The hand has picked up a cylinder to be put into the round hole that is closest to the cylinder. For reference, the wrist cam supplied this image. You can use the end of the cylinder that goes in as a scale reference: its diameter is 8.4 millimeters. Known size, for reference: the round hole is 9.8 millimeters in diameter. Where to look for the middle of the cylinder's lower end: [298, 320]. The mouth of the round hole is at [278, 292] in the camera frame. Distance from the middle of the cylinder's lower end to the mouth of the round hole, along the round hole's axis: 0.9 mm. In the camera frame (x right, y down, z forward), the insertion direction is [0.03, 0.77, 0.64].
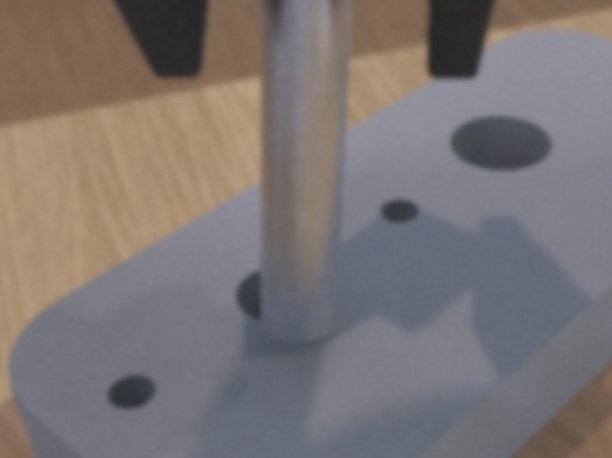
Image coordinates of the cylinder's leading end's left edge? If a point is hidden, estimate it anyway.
[260, 321]

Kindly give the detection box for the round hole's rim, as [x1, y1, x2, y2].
[235, 265, 321, 321]

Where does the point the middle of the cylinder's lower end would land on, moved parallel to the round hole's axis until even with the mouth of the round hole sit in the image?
[299, 326]

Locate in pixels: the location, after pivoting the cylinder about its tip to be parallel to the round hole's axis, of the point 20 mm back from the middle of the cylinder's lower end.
[284, 166]

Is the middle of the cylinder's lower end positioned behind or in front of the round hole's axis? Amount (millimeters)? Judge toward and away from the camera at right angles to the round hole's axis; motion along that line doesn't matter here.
in front, 6.0 mm

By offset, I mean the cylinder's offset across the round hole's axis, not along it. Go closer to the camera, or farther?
Farther.

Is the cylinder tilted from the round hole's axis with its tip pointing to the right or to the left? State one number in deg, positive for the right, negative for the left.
-6

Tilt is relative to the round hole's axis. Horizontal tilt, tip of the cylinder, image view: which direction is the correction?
Right

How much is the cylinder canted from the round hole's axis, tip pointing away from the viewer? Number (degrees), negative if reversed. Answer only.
-8

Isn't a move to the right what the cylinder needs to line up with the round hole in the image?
No

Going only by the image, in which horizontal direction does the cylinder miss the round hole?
Rightward

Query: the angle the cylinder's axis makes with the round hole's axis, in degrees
10 degrees
